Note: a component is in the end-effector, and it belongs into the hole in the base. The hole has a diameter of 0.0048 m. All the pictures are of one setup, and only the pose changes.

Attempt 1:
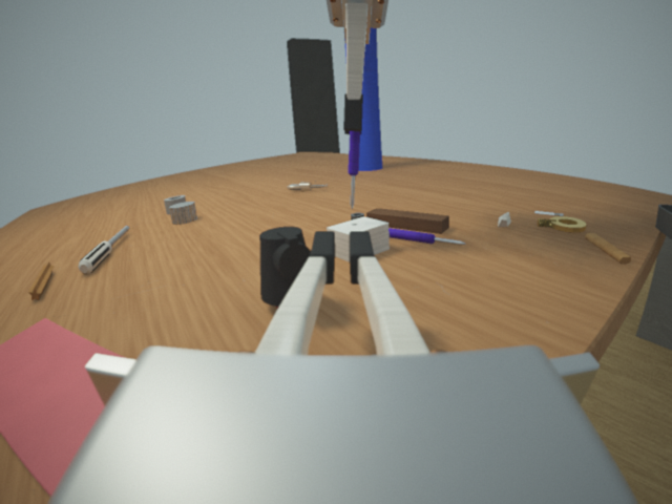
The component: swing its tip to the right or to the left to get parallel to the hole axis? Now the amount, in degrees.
Right, 6°

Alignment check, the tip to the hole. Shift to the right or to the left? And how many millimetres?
Right, 1.4 mm

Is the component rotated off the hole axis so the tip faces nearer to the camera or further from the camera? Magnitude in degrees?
Nearer, 10°
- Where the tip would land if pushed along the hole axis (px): (352, 223)

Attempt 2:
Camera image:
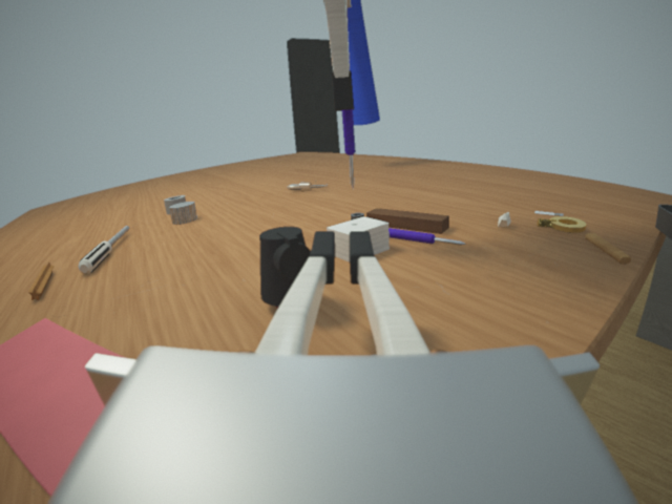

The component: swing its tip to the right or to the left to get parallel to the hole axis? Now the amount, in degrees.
0°

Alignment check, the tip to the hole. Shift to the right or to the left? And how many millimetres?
Left, 0.4 mm

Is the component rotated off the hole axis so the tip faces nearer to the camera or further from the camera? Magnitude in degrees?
0°
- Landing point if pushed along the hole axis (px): (355, 224)

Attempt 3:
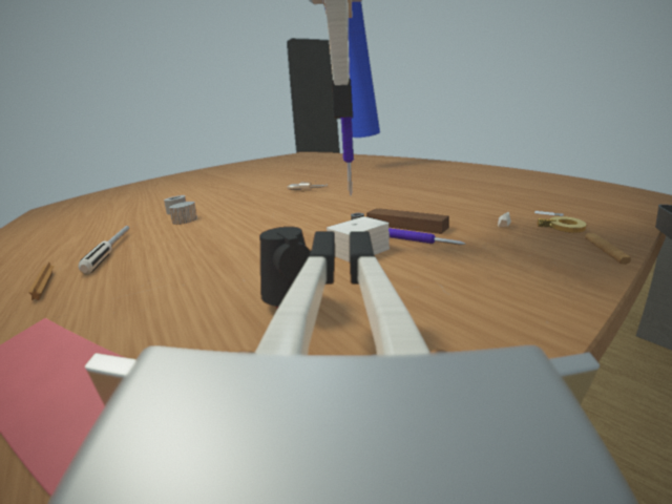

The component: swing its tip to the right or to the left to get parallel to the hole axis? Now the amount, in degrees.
Right, 1°

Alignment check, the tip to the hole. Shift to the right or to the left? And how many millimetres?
Right, 1.5 mm

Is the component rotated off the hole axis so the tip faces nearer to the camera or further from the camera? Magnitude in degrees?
Nearer, 2°
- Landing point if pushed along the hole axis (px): (352, 224)
